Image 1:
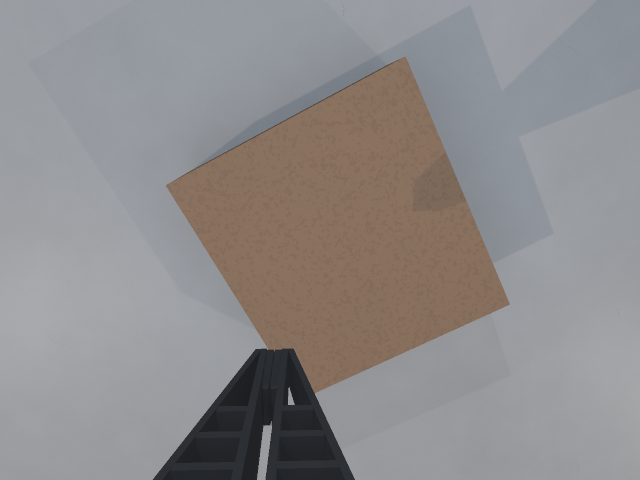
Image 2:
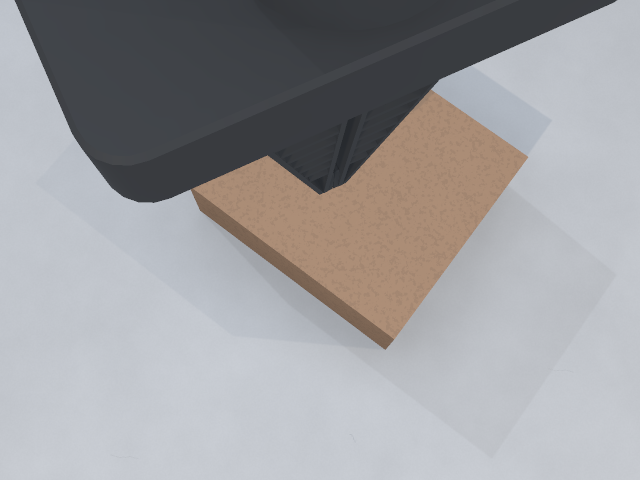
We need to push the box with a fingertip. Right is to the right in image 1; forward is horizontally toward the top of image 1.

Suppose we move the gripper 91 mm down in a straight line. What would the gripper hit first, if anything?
The box
